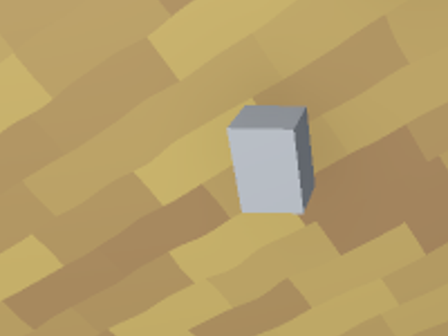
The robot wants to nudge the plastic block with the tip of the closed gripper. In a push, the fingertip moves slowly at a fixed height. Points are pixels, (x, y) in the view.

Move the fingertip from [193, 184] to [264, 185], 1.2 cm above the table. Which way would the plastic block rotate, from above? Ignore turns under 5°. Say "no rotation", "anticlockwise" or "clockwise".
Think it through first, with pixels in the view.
In the view, it goes mostly right.
The center of mass is at [274, 159].
The push's line passes below the center of mass.
Pushing right, below the center of mass, turns it counterclockwise.
Answer: anticlockwise
